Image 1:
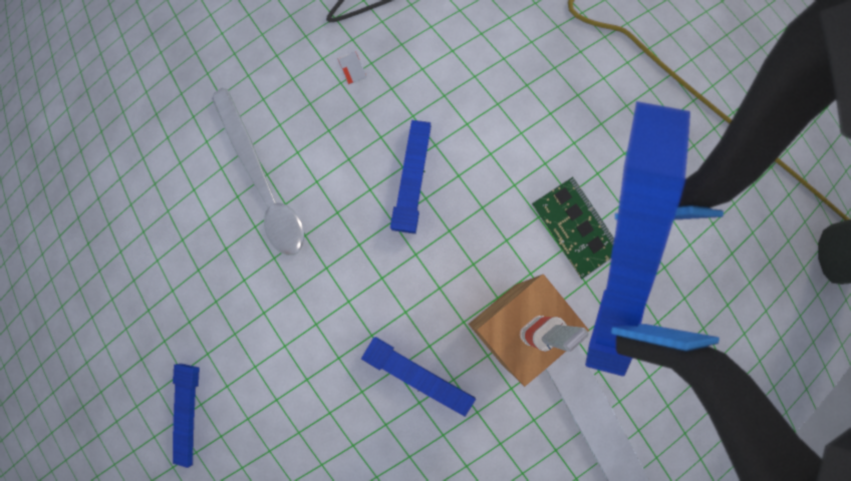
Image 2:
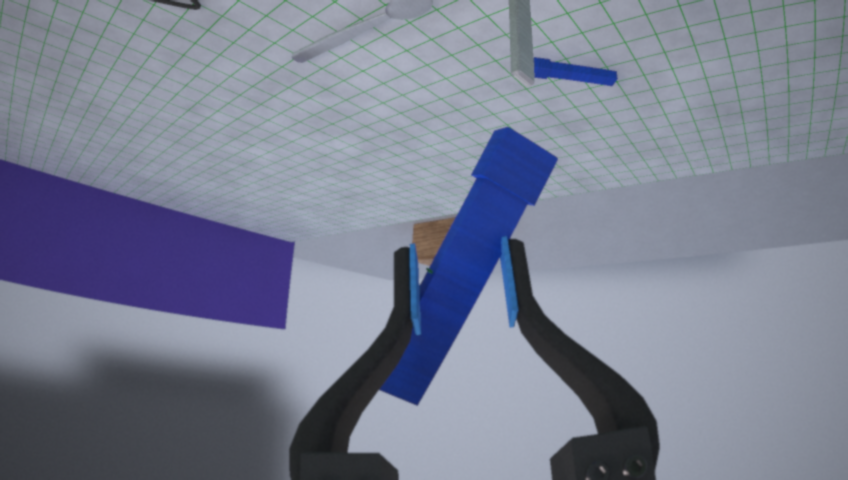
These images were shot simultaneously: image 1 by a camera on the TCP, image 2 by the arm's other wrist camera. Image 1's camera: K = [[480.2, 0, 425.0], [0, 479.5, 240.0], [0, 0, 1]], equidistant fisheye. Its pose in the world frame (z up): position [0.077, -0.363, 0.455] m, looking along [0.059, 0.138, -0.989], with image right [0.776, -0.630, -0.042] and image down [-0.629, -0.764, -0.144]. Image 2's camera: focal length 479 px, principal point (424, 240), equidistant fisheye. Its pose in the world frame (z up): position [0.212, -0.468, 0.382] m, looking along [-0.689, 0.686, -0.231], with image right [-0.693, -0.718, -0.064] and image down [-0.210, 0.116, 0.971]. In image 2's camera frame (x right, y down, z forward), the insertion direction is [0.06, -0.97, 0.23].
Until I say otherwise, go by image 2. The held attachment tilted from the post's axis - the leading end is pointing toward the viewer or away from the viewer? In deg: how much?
Toward, 10°
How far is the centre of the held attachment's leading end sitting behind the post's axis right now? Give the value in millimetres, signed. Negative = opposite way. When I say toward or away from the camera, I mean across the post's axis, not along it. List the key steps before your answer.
Image 2: leading end at (526, 143), post at (523, 80)
Image 1: leading end at (612, 344), post at (576, 339)
Let g be the gap along the axis, d the offset away from image 2's camera, and s the offset to the right in image 2
s ≈ 0.5 mm
In image 2 it looks 17.8 mm out along the axis: 0.84 g + 0.54 d = 17.8
In image 1 it looks 10.4 mm out along the axis: 0.28 g - 0.9 d + 0.34 s = 10.4
Solving: g = 23.7 mm, d = -4.0 mm
Answer: -4.0
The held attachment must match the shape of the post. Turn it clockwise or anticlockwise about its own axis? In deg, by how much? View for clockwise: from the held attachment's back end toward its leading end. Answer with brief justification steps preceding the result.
Across its leading end, its midline runs from (500, 127) to (550, 159)
Matched to the post, that would run from (509, 128) to (541, 157)
So it's rolled about 31° anticlockwise
Answer: Clockwise, 31°
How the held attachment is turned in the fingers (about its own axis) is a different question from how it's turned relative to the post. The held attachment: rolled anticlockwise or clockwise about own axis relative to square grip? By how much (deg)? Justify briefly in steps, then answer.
Across its leading end, its midline runs from (500, 127) to (550, 159)
Square in the fingers, that would run from (498, 128) to (553, 158)
So it's rolled about 14° clockwise
Answer: Clockwise, 14°
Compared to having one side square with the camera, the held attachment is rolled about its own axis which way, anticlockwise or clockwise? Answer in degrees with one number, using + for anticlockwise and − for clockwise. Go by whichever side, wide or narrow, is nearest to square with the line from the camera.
-18
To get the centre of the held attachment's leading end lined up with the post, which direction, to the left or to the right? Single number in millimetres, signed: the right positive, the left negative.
-0.5
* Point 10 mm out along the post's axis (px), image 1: (585, 341)
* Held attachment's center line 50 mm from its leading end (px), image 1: (637, 249)
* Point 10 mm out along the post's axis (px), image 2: (523, 108)
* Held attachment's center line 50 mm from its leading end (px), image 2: (443, 300)
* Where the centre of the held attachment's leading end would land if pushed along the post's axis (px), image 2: (524, 73)
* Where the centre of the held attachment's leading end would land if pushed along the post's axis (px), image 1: (588, 339)
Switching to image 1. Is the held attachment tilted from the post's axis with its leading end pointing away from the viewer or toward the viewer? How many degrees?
Away, 19°
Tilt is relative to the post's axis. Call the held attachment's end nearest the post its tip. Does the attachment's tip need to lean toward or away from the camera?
It needs to lean toward the camera.
